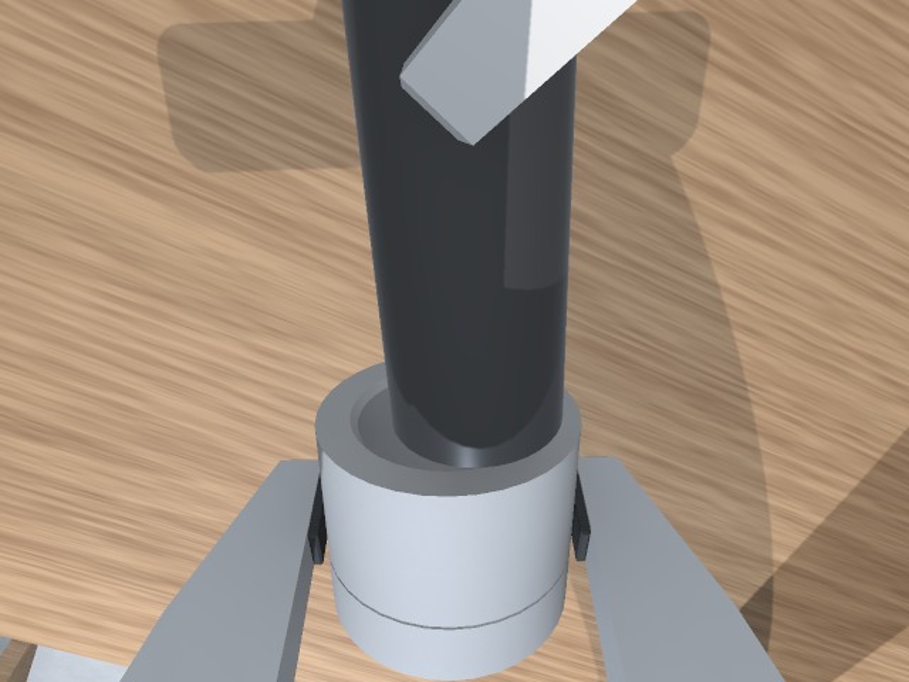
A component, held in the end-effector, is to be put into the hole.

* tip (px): (476, 411)
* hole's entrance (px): (448, 411)
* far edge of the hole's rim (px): (449, 368)
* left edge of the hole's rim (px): (358, 411)
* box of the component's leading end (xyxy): [392, 365, 562, 467]
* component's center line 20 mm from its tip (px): (471, 292)
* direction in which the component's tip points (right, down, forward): [0.05, 0.86, 0.50]
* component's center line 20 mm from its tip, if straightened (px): (478, 287)
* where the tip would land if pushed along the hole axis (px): (476, 451)
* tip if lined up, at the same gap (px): (448, 373)
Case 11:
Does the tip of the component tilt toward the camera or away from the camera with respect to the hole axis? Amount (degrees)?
4° away
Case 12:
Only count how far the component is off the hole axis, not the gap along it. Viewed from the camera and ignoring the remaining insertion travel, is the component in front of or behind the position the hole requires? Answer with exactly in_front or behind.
in_front
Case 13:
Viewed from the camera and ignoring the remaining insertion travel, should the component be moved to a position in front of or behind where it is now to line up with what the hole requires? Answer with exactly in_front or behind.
behind
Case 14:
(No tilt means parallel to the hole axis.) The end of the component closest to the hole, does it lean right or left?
It leans right.
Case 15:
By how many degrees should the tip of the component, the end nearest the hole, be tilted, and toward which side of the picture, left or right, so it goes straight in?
3° to the left
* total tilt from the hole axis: 5°
